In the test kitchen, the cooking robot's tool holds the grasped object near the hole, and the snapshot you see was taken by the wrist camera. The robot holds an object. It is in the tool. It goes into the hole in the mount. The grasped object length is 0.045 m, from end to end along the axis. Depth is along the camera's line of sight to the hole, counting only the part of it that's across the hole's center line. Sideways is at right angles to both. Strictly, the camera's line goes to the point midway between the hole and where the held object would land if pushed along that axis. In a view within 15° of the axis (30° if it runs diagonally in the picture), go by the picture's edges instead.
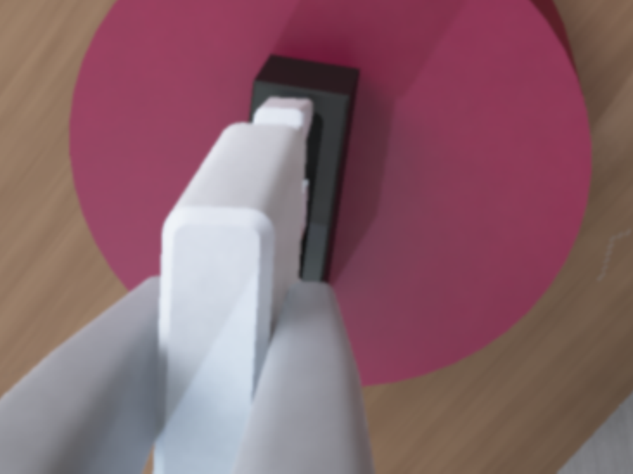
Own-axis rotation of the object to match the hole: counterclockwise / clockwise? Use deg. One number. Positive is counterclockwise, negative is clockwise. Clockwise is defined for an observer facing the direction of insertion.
-5

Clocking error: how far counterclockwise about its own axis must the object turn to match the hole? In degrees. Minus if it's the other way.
-5

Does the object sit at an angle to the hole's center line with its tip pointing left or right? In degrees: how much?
1° left

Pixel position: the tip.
[284, 200]

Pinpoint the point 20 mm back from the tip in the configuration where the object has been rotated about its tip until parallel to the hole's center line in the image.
[244, 295]

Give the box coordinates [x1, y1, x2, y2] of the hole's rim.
[245, 104, 325, 320]

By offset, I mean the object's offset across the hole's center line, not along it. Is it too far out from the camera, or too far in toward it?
Too far in toward the camera, 4 mm.

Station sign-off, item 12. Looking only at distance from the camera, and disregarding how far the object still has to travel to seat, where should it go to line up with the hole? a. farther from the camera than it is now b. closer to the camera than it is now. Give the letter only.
a

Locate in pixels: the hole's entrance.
[284, 215]

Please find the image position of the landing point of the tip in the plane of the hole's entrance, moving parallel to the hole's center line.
[290, 186]

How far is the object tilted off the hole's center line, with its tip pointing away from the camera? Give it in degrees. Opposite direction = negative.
9

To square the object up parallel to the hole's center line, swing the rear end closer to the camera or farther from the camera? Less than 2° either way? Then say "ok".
Farther

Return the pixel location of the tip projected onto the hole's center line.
[278, 230]
